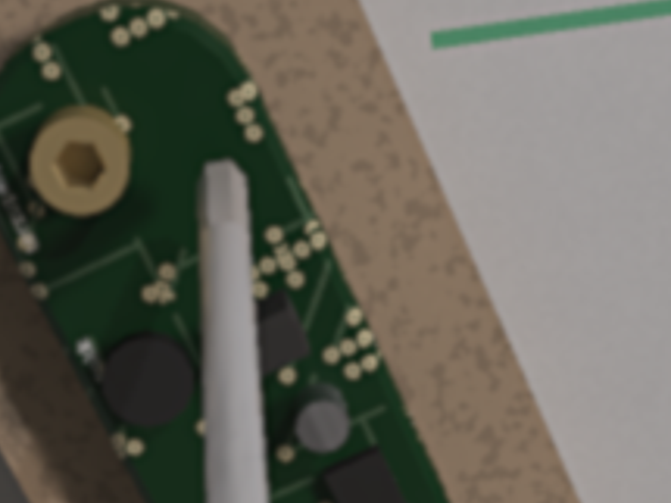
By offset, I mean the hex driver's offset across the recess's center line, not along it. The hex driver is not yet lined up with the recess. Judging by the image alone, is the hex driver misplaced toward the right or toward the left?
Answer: Toward the right

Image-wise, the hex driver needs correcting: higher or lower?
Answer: Higher

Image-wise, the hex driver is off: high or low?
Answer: Low

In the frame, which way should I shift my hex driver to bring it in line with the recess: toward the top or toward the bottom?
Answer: top

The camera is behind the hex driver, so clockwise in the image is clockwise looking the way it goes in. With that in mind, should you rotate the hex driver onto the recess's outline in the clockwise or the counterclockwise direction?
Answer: Rotate it in the clockwise direction.

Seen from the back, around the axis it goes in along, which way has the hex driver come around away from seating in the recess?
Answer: Counterclockwise

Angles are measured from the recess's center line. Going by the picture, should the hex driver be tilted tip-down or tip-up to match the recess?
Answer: tip-down

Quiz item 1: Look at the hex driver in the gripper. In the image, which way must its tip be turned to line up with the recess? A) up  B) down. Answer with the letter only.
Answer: B
